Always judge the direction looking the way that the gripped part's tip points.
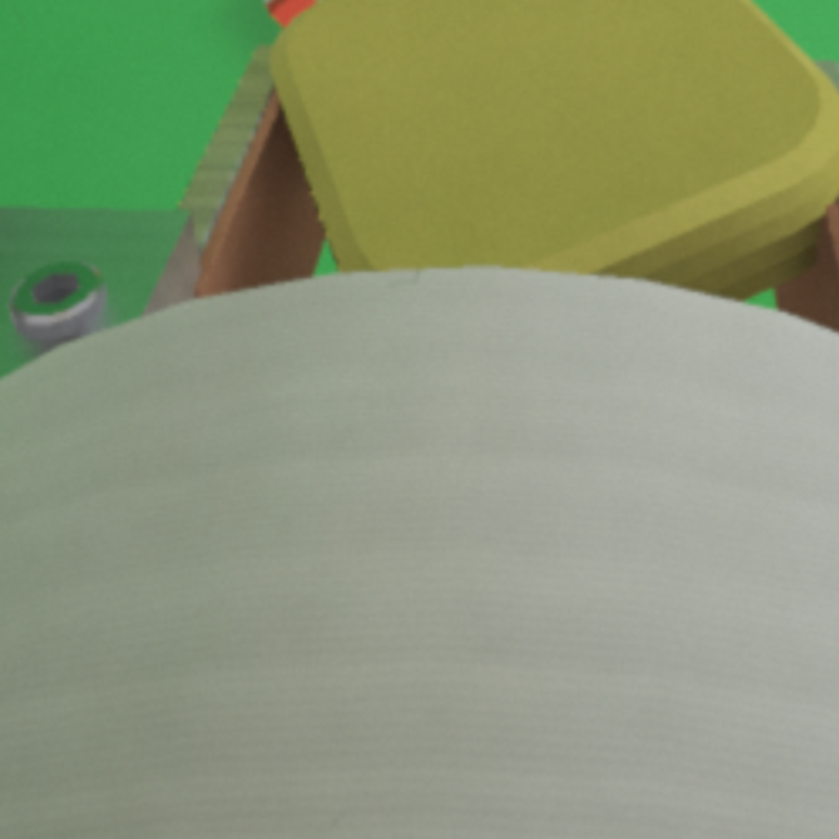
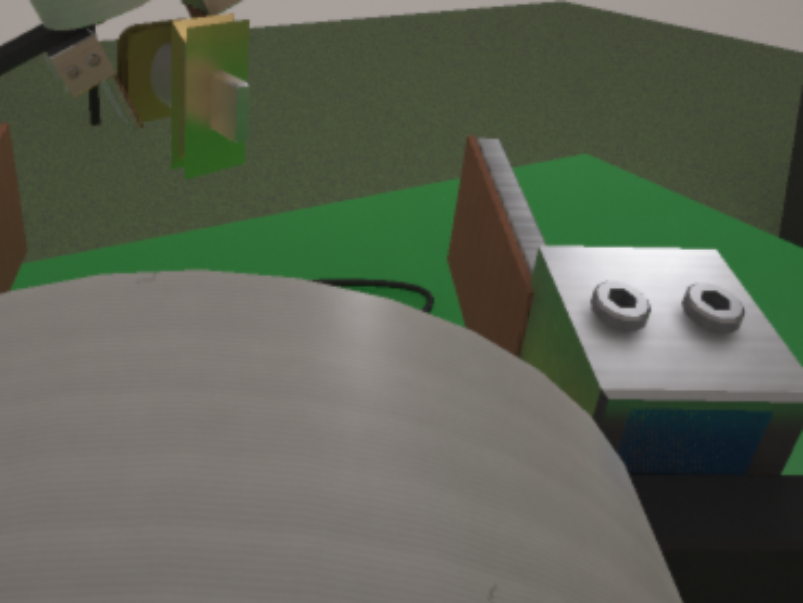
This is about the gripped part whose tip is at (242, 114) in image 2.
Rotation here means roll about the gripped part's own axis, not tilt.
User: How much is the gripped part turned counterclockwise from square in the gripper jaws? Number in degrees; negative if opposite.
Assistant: 25
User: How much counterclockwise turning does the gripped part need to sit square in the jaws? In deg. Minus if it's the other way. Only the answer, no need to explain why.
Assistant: -25
